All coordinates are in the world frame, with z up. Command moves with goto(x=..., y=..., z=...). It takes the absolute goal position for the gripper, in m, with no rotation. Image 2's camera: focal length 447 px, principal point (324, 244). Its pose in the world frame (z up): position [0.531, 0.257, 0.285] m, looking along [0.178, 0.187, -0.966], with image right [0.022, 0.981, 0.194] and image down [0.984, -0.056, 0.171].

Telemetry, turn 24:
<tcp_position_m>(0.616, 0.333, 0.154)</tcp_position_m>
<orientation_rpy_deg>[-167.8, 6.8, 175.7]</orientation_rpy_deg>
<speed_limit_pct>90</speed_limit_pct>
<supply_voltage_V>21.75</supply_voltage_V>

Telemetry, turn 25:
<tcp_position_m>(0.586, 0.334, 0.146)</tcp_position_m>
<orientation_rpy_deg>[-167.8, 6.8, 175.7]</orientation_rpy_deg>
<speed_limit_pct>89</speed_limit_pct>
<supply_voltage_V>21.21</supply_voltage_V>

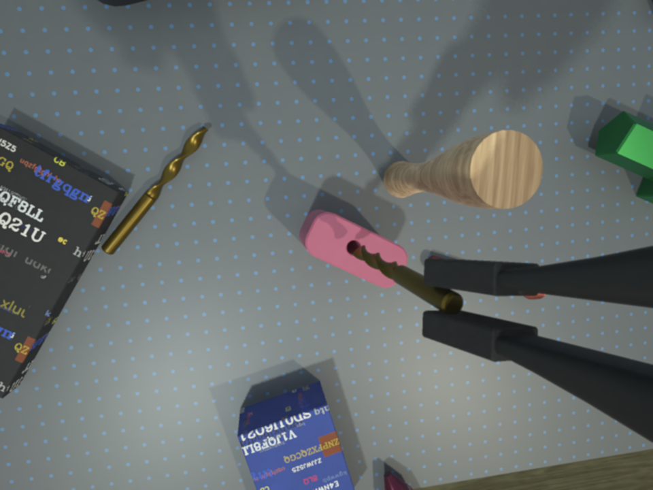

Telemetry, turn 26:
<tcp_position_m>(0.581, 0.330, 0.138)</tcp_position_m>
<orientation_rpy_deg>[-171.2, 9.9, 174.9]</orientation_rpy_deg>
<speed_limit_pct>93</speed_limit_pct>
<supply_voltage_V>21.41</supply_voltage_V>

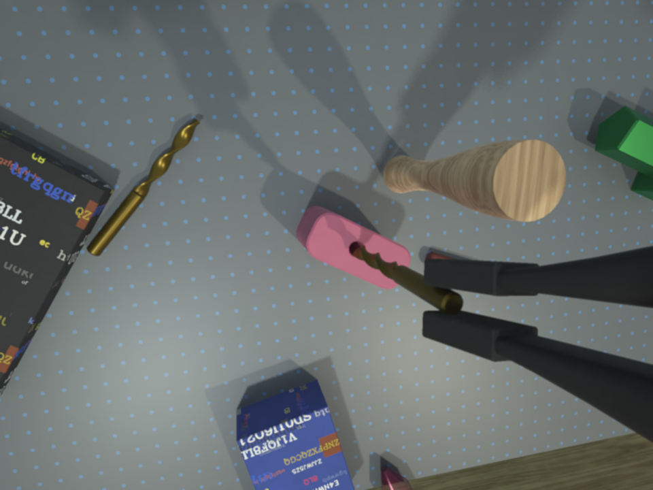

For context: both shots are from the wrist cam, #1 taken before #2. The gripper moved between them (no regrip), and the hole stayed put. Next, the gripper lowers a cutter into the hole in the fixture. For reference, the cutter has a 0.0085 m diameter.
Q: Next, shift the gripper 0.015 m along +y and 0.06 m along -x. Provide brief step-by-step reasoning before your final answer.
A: Now at (0.581, 0.330, 0.138)
Move by (-0.060, 0.015, 0.000)
x: 0.581 - 0.060 = 0.521
y: 0.330 + 0.015 = 0.345
z: 0.138 + 0.000 = 0.138
So: goto(x=0.521, y=0.345, z=0.138)

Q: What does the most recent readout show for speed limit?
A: 93%

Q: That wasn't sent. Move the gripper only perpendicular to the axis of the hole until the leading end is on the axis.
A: goto(x=0.581, y=0.330, z=0.138)
